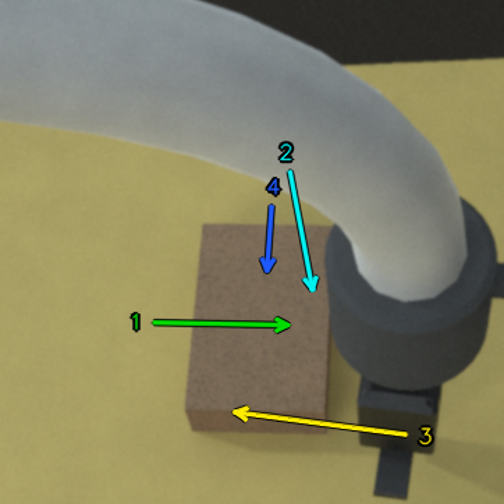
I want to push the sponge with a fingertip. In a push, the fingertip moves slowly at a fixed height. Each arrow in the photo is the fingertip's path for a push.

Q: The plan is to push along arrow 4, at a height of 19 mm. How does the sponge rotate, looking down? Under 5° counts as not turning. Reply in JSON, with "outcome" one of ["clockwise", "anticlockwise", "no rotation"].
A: {"outcome": "no rotation"}
